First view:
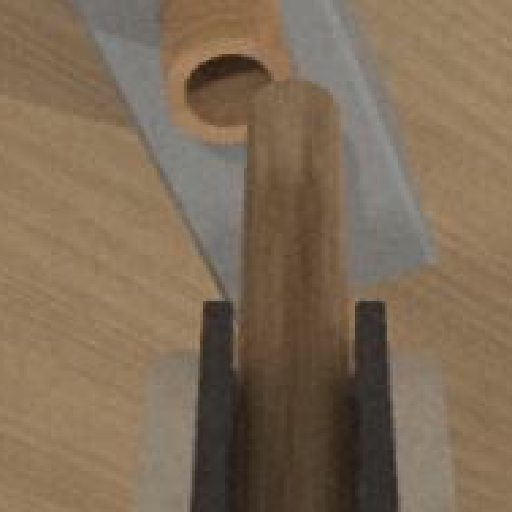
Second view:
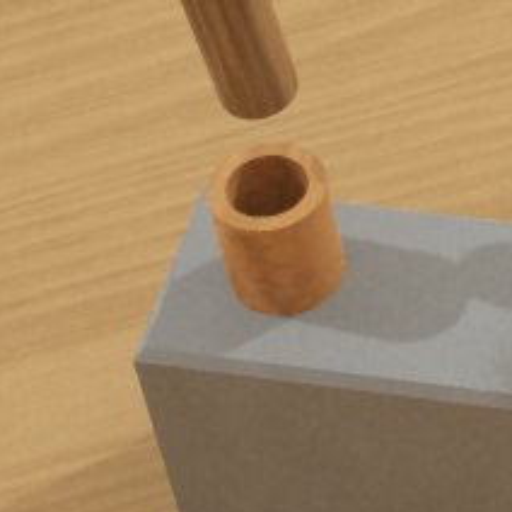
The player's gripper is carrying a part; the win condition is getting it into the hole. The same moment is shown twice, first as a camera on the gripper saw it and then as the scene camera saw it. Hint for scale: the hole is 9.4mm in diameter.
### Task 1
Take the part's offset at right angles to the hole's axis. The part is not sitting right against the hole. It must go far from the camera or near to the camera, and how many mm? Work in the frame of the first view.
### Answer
Far from the camera, by 2.5 mm.
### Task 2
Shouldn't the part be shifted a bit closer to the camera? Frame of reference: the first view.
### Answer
No
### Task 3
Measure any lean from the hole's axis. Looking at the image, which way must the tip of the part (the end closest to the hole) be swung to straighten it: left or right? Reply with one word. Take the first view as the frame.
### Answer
left
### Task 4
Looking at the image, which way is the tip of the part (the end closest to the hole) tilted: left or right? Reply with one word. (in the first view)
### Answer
right
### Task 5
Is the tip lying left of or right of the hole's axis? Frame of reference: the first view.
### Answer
Right
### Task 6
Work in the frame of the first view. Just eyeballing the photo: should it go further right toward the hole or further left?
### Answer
It should go further left.
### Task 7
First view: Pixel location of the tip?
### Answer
x=293, y=116
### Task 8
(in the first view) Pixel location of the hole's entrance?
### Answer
x=229, y=91
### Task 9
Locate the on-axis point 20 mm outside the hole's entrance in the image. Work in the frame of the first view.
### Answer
x=248, y=225
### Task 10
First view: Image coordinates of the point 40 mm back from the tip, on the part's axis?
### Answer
x=294, y=464
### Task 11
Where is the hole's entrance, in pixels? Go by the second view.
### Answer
x=266, y=186
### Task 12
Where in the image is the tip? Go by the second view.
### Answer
x=258, y=87
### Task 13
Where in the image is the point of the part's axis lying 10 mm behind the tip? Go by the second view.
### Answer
x=236, y=28
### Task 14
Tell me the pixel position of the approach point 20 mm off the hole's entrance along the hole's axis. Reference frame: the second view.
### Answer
x=234, y=54
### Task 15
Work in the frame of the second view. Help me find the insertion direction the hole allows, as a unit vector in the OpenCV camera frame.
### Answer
[0.08, 0.58, 0.81]
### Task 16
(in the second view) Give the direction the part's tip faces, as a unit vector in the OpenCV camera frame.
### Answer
[0.14, 0.48, 0.86]
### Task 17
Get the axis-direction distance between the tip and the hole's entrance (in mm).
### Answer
8.8 mm
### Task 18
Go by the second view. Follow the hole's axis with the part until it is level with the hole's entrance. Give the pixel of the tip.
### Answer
x=272, y=144
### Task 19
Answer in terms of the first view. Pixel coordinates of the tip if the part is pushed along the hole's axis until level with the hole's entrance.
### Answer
x=282, y=61
